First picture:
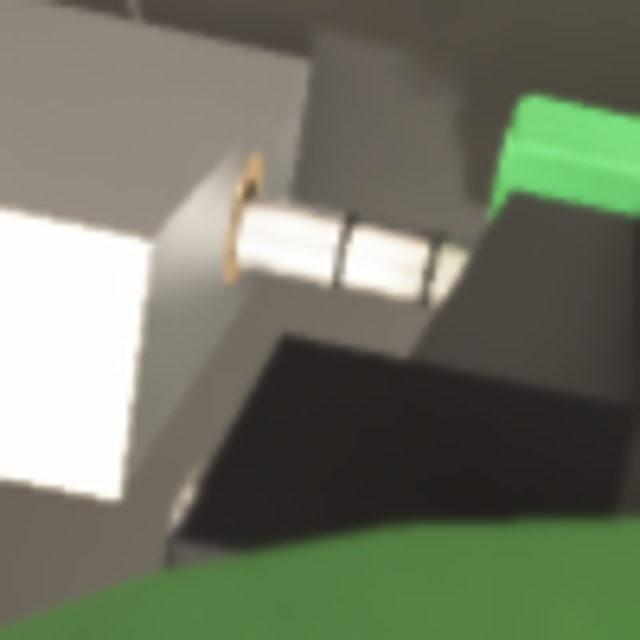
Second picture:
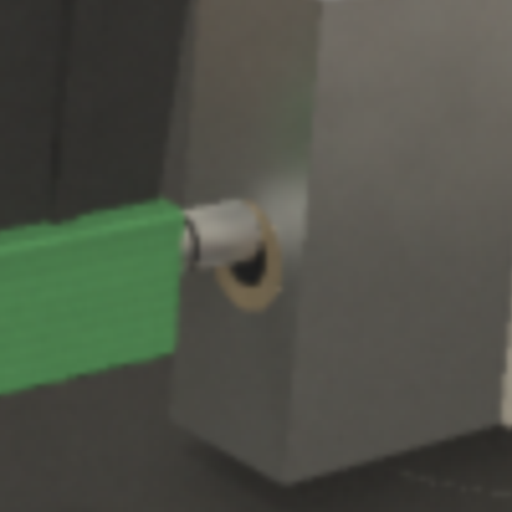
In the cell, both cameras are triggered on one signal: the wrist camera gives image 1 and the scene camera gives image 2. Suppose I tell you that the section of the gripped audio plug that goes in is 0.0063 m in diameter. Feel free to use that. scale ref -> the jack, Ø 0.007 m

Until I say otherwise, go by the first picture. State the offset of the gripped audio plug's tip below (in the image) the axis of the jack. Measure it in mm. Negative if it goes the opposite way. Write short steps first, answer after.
Tip at x=236, y=227, jack at x=243, y=217
Gap along the axis ≈ 0.1 mm
Pushed straight in, it lands at x=234, y=227
Its miss has a component of 11.3 px toward the bottom of the picture
Scale that way ≈ 11.57 px/mm
Offset = 11.3 / 11.57 = 1.0 mm
Final answer: +1.0
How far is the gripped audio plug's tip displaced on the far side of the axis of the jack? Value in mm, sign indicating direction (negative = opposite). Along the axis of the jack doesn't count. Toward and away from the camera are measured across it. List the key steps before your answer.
The first picture: tip at x=236, y=227, jack at x=243, y=217
The second picture: tip at x=247, y=228, jack at x=246, y=255
Let g be the gap along the axis, d the offset away from the first picture's camera, and s the offset downward in the first picture
s ≈ 1.0 mm
In the first picture it looks -0.4 mm out along the axis: 0.98 g + 0.18 d = -0.4
In the second picture it looks -2.6 mm across the axis (down is positive): 0.68 d - 0.74 s = -2.6
Solving: g = 0.1 mm, d = -2.7 mm
Final answer: -2.7
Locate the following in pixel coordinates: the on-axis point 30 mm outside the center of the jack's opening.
x=578, y=289
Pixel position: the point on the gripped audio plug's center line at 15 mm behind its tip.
x=409, y=264
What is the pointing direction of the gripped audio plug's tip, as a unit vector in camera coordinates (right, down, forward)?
[-0.97, -0.21, -0.08]
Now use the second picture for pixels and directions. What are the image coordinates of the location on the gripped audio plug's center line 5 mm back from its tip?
x=211, y=236
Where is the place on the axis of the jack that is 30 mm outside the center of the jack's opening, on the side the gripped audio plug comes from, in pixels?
x=13, y=304
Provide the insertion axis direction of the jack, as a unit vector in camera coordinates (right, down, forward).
[0.77, -0.08, 0.63]
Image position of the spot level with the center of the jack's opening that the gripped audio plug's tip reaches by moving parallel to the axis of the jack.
x=249, y=228
